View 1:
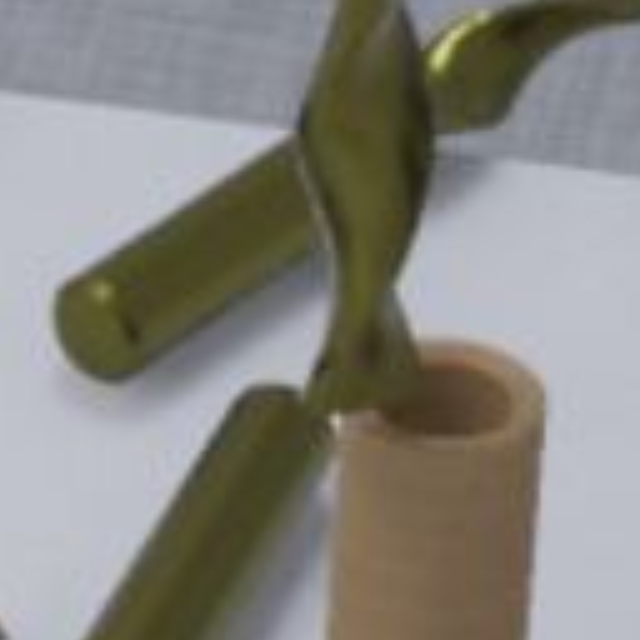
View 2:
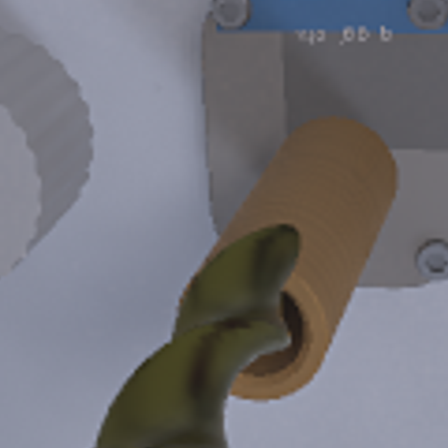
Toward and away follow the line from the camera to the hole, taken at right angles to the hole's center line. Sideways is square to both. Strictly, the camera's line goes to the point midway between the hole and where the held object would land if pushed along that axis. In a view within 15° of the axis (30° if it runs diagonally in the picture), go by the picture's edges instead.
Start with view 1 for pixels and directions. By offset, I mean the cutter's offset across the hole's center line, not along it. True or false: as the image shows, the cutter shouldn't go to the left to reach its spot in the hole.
True
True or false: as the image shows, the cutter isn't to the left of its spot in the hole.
False
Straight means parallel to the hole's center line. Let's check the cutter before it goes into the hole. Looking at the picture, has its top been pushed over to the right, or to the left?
Left
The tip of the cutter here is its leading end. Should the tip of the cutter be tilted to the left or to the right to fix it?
The tip should be tilted to the left.
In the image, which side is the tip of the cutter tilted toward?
Right
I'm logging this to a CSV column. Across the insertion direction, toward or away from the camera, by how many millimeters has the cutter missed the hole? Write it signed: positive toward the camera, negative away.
6.9
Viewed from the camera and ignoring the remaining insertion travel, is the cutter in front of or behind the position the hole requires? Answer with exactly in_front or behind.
in_front
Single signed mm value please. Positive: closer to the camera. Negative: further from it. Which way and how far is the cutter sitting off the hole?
6.9
